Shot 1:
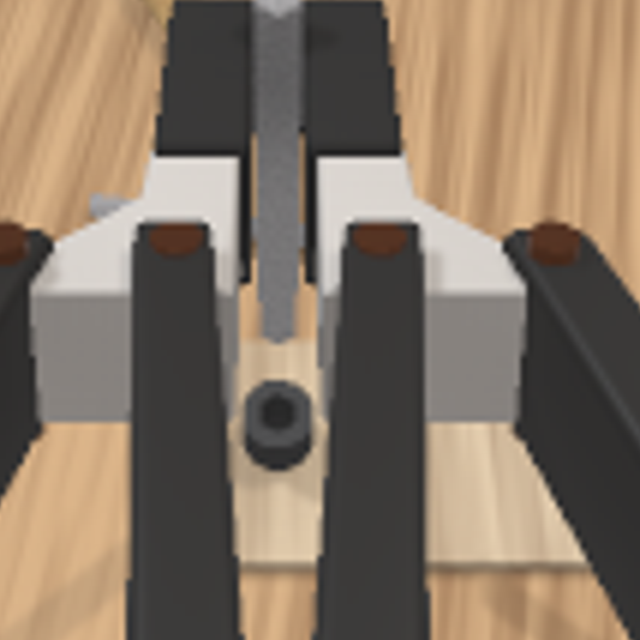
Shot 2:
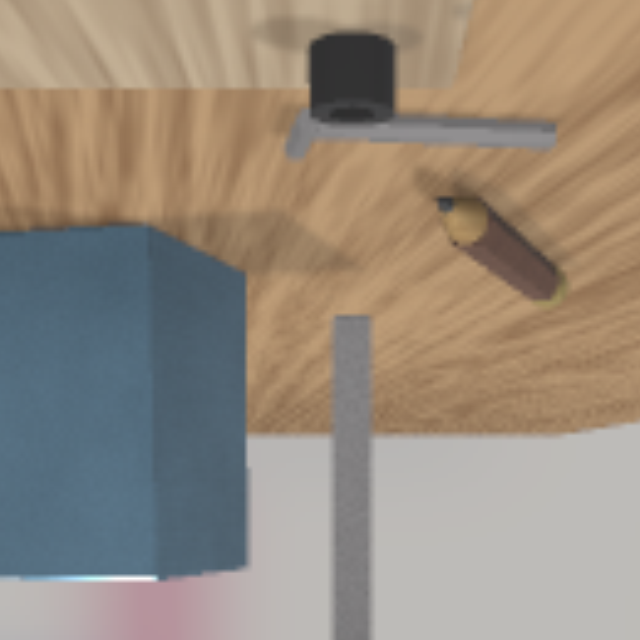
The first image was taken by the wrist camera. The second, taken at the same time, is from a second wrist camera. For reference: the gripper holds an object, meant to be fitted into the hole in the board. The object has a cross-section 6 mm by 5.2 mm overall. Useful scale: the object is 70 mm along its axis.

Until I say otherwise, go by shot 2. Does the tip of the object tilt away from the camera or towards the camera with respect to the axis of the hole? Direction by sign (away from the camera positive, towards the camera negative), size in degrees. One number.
0

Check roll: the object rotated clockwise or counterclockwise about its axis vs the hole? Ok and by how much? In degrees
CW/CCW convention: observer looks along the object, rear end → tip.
Can't tell exactly from this view: somewhere between 28 degrees clockwise and 10 degrees counterclockwise. A closer look or another angle would help.
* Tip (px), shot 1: [278, 327]
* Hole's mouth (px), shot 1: [277, 412]
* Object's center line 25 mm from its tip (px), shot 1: [278, 228]
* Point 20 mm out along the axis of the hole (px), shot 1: [277, 347]
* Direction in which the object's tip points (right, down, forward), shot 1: [0.00, 0.65, 0.76]
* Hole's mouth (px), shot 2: [352, 114]
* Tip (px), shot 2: [351, 317]
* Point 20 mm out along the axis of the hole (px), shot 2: [352, 273]
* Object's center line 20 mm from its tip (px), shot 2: [351, 471]
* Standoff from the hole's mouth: 25.6 mm
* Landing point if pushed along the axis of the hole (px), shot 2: [351, 114]
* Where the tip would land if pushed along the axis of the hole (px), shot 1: [278, 412]
